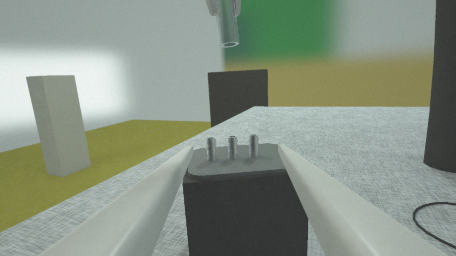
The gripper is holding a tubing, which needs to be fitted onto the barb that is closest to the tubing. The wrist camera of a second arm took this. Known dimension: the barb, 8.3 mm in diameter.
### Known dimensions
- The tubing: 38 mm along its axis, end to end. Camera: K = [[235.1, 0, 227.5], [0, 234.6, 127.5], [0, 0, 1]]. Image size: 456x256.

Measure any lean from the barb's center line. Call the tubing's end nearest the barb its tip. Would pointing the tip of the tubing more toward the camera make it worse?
Yes

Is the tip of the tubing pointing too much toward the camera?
Yes

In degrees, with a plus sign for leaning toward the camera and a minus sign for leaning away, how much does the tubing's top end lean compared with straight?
-7°

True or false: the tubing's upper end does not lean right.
true
